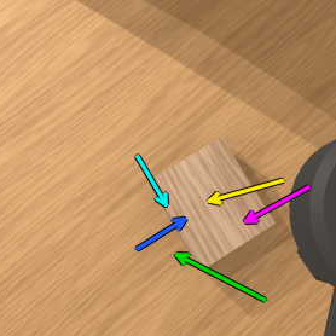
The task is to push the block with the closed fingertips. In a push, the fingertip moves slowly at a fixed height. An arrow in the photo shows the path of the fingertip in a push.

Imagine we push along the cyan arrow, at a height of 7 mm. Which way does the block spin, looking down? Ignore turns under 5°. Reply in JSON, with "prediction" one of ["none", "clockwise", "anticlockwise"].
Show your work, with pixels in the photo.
The push goes from (137, 156) to (166, 204).
In the photo, it goes mostly down.
The center of mass is at (209, 202).
The push's line passes left of the center of mass.
Pushing down, left of the center of mass, turns it counterclockwise.
Answer: {"prediction": "anticlockwise"}
